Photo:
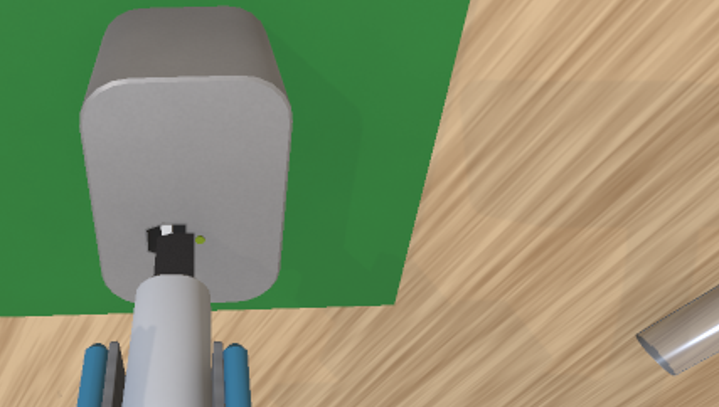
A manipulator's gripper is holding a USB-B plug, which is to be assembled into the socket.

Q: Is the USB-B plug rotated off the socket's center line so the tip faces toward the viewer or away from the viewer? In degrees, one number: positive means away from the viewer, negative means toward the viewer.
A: -2

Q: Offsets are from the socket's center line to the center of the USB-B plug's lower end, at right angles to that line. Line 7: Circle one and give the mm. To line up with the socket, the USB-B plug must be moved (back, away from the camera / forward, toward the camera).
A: Back, away from the camera, 1.5 mm

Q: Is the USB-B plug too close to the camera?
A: Yes.

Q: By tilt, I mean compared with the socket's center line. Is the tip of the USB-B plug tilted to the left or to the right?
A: The tip is tilted to the right.
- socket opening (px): (167, 240)
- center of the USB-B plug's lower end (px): (176, 246)
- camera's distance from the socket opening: 11.4 cm
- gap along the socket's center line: 3.0 mm
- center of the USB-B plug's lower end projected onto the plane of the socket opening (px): (176, 234)
